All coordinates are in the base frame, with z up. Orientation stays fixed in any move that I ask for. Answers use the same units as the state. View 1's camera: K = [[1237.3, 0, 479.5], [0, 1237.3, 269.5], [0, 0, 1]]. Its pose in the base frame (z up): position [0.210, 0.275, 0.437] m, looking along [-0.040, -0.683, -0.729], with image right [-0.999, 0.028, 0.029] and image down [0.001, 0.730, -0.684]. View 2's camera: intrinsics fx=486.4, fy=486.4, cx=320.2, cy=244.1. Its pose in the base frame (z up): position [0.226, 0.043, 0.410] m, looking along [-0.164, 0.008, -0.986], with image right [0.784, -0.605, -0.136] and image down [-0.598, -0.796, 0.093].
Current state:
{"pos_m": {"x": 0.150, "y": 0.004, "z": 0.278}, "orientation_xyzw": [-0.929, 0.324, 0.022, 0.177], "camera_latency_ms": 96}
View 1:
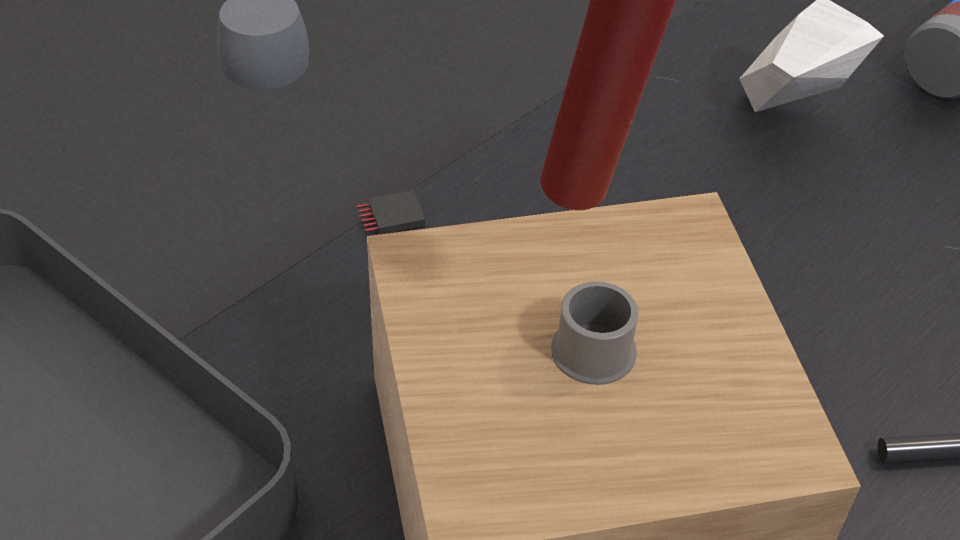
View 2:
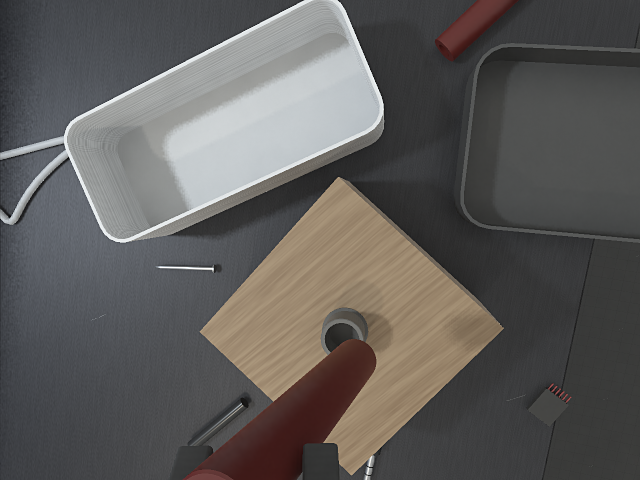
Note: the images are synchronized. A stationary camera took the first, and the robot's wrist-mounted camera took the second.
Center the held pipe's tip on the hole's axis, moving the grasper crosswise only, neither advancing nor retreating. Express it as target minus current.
{"x": -0.014, "y": 0.002, "z": 0.000}
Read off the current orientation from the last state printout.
[-0.929, 0.324, 0.022, 0.177]
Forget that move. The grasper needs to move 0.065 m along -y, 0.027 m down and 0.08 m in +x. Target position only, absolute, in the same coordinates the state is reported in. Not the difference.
{"x": 0.230, "y": -0.061, "z": 0.251}
